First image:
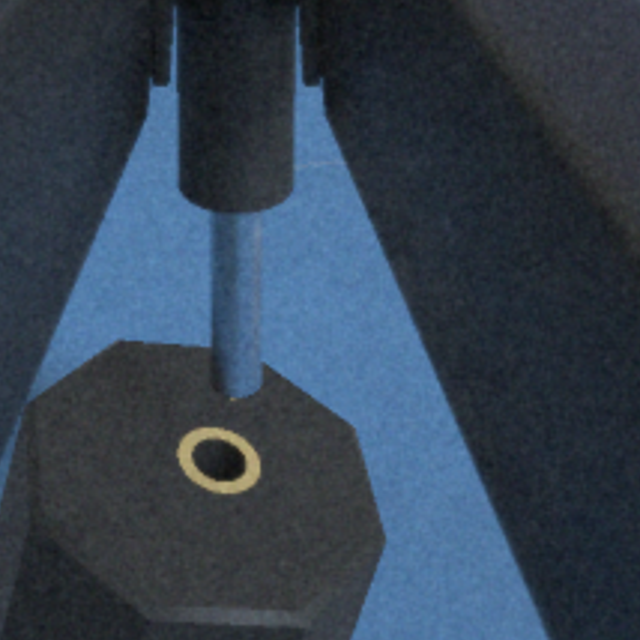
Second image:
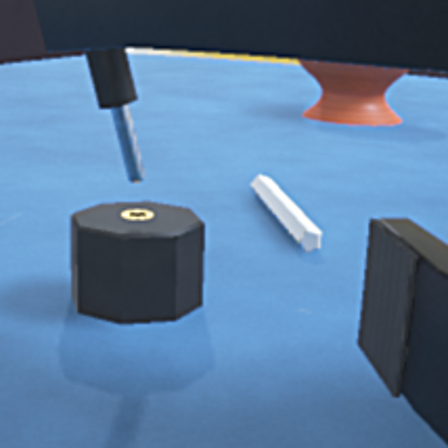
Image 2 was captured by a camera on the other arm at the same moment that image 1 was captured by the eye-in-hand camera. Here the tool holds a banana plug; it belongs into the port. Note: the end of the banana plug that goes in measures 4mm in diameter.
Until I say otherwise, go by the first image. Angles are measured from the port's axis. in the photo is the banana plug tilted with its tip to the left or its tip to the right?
right
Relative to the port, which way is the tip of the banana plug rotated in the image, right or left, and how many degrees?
Right, 14 degrees
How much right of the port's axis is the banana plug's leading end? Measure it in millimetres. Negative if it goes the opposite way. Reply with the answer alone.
-0.4
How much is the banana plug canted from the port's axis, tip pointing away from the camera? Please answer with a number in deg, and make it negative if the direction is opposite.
-3
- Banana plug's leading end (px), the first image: [236, 387]
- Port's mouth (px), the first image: [219, 460]
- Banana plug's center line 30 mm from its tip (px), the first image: [236, 37]
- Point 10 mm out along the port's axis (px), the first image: [248, 364]
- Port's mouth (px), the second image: [137, 214]
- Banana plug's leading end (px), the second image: [137, 180]
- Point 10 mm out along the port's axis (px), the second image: [137, 170]
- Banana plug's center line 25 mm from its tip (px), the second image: [110, 71]
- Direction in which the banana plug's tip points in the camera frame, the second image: [0.24, 0.90, 0.36]
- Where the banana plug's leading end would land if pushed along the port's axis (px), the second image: [137, 215]
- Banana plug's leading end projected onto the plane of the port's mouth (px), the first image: [213, 462]
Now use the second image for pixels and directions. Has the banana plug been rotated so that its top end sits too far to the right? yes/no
no
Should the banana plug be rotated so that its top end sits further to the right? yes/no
yes
